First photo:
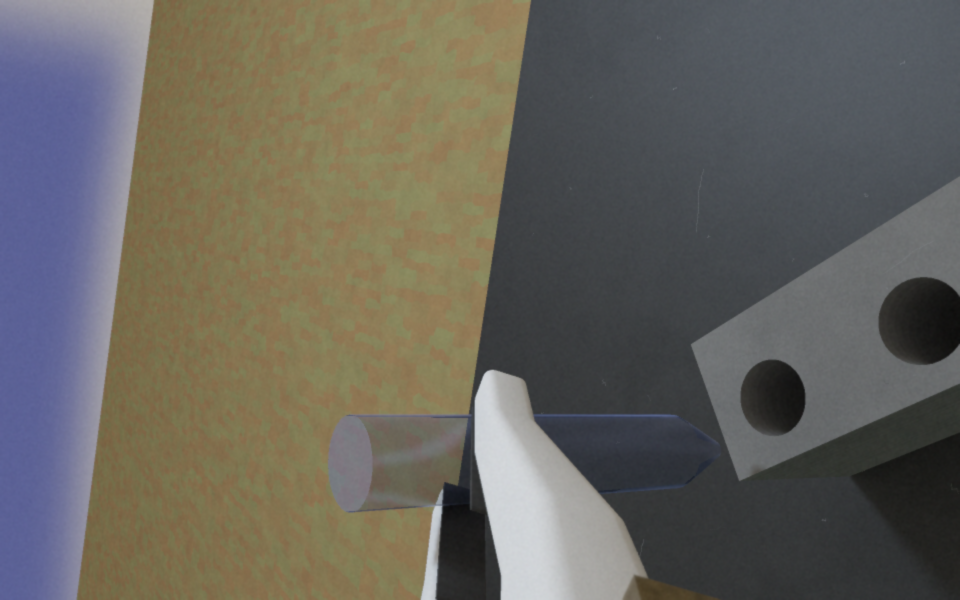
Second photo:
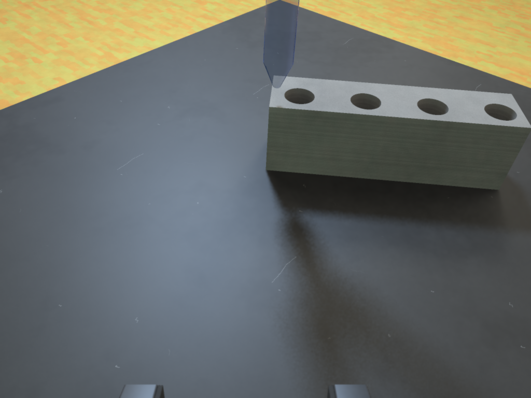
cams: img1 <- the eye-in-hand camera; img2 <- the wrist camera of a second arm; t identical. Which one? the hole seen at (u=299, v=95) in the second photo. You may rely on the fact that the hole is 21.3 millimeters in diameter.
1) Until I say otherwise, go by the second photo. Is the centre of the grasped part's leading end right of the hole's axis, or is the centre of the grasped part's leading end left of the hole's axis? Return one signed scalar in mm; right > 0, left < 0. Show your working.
Tip at (276, 86), hole at (299, 95)
Gap along the axis ≈ 11.2 mm
Pushed straight in, it lands at (275, 101)
Its miss has a component of 23.3 px left
Scale that way ≈ 1.45 px/mm
Offset = 23.3 / 1.45 = 16.1 mm
Answer: -16.1

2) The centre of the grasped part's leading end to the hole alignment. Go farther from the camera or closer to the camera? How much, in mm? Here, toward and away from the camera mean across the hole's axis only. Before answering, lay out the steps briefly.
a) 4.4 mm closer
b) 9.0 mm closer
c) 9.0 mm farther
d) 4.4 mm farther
The second photo: tip at (276, 86), hole at (299, 95)
The first photo: tip at (714, 449), hole at (771, 397)
Let g be the gap along the axis, d the offset away from the second photo's camera, and s the offset to the right in the second photo
s ≈ -16.1 mm
In the second photo it looks 4.8 mm out along the axis: 0.86 g + 0.5 d + 0.01 s = 4.8
In the first photo it looks 15.2 mm across the axis (down is positive): -0.9 d - 0.44 s = 15.2
Solving: g = 11.0 mm, d = -9.0 mm
Answer: c

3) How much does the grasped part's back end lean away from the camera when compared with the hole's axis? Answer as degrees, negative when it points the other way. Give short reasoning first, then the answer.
If it were straight, the grasped part would be seen about 61° from end-on
It's seen about 59° from end-on
Its back end leans 61 - 59 = 2° closer to the camera, so its tip points farther from the camera
Answer: -2
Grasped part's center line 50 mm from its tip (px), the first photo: (581, 454)
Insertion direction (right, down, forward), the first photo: [0.82, 0.10, 0.57]
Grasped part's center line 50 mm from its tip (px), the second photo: (281, 11)
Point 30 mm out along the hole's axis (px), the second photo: (303, 55)
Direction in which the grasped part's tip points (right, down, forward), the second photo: [-0.04, 0.71, 0.70]
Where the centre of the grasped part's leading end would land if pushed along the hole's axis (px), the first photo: (739, 449)

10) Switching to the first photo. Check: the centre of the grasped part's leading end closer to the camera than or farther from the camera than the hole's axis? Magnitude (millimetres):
Farther, 11.2 mm

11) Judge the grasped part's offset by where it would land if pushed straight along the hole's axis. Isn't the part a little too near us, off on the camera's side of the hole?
No
